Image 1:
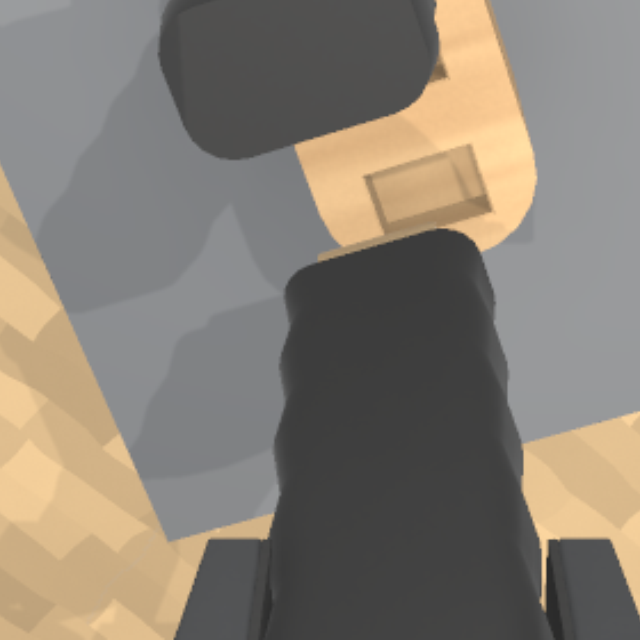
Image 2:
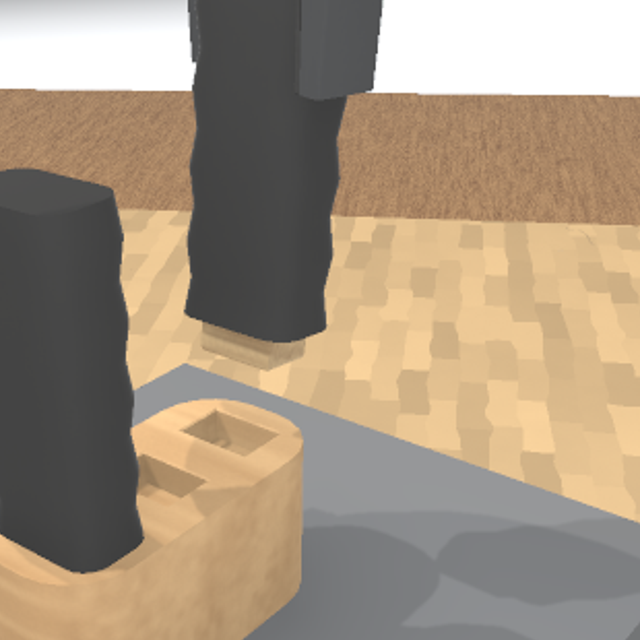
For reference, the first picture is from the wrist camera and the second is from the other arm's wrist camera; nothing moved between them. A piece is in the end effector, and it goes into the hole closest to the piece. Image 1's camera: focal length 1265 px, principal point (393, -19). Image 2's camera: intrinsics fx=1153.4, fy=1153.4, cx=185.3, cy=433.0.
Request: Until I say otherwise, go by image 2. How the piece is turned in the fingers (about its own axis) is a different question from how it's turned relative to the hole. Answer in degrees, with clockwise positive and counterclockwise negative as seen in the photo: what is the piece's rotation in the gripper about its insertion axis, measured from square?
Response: -17°
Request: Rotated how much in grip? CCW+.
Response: +17°
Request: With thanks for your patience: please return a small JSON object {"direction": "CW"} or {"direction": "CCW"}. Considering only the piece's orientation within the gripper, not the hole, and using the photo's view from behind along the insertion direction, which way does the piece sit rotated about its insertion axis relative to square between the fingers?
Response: {"direction": "CCW"}
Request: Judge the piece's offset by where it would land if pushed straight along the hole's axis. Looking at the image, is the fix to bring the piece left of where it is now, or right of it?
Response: The fix is to bring it left.
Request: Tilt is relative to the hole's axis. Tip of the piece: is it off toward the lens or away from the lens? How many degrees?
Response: Toward the lens, 6°
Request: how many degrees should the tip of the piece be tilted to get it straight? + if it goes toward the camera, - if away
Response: -6°
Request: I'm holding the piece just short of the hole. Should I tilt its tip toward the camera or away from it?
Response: Away from the camera.
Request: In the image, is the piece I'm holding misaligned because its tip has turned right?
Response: No
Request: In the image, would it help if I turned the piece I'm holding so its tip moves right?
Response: Yes
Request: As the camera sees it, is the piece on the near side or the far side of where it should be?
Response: the near side
